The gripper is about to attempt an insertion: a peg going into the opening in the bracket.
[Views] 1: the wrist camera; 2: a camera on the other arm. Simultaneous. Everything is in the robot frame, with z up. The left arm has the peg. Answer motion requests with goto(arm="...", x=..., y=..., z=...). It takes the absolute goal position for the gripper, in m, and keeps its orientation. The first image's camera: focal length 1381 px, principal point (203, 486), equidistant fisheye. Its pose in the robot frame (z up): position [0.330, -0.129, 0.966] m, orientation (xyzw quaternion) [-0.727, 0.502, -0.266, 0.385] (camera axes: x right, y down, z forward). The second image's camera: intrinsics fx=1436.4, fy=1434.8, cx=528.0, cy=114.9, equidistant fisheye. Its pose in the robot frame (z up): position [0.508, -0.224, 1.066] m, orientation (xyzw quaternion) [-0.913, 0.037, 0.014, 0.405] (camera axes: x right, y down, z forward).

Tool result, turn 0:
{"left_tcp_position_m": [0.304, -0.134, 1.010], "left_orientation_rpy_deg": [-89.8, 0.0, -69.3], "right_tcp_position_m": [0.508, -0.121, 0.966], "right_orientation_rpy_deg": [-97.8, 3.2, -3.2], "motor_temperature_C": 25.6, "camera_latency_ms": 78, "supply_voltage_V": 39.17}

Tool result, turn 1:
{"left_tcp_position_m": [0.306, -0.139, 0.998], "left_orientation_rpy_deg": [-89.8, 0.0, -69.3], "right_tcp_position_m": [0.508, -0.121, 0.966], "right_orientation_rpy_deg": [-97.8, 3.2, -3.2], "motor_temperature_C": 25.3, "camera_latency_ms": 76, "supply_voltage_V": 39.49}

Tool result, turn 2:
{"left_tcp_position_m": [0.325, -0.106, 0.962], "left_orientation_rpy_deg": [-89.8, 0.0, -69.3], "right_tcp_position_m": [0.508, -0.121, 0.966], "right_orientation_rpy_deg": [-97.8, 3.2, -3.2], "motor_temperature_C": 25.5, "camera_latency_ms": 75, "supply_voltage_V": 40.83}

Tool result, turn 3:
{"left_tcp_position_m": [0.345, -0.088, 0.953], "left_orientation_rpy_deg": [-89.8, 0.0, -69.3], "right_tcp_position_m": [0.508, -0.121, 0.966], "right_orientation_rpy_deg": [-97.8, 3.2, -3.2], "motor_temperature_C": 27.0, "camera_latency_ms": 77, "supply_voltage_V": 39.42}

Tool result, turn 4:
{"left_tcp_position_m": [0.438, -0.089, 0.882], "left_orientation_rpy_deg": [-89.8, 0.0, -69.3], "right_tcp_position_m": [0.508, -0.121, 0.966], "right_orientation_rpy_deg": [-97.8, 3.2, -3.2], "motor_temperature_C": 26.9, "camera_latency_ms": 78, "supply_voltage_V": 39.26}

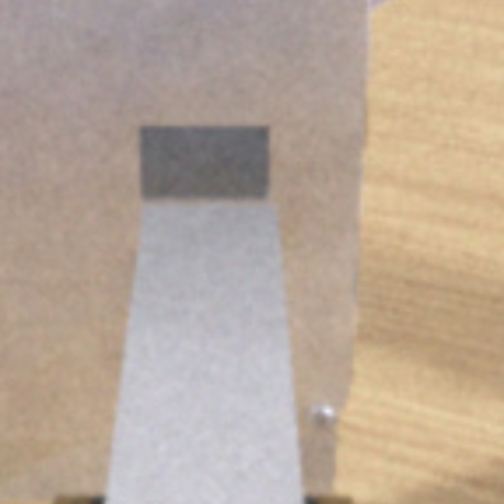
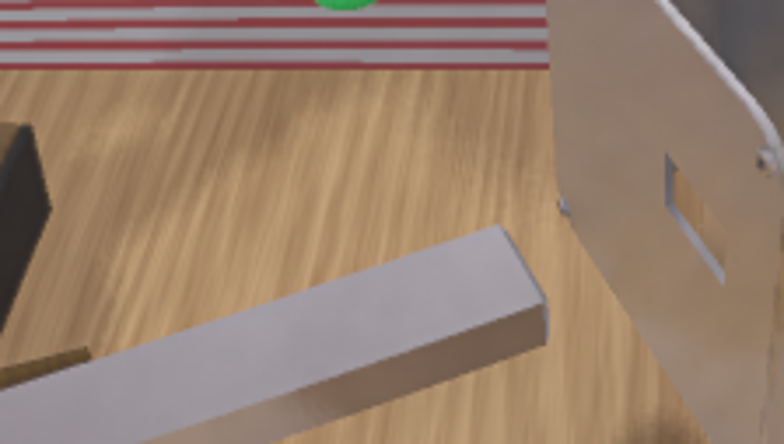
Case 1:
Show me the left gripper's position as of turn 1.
[0.306, -0.139, 0.998]
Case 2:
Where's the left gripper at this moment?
[0.438, -0.089, 0.882]
